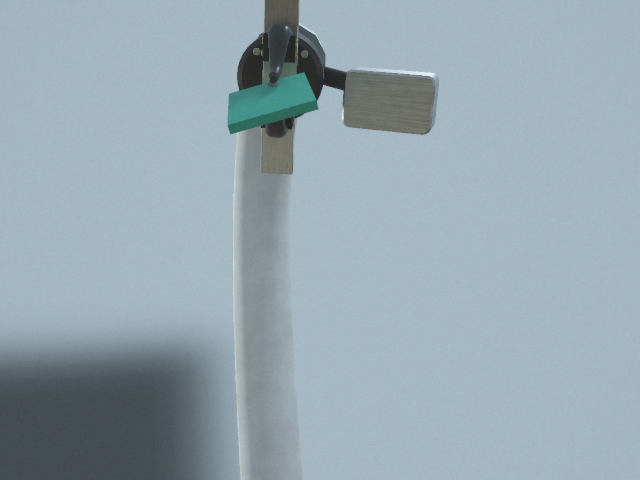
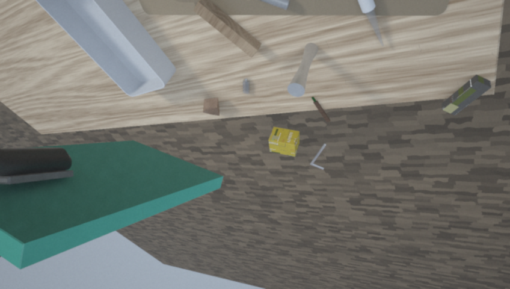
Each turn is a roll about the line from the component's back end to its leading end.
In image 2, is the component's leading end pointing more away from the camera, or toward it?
away
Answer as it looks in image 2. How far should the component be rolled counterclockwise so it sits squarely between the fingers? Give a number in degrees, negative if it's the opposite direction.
18
